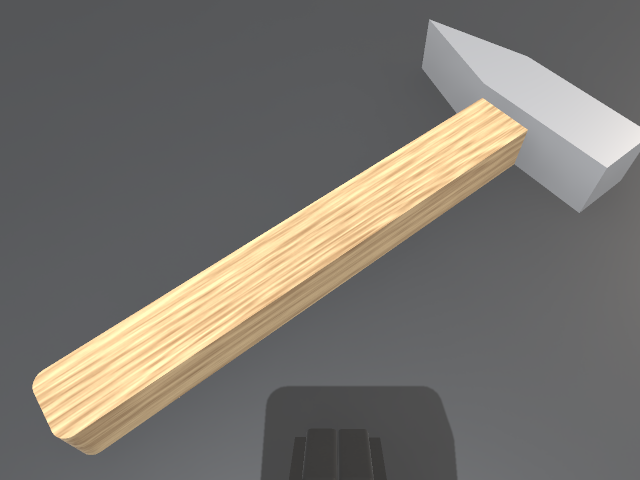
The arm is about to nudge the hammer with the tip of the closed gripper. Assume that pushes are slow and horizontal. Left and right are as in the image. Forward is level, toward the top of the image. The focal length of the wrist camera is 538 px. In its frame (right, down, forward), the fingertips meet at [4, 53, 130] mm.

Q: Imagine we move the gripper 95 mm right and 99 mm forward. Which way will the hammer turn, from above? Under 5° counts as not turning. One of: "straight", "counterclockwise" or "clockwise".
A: counterclockwise

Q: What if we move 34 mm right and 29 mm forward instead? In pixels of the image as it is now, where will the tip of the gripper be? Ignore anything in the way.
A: [459, 344]

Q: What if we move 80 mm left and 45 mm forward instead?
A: [62, 296]
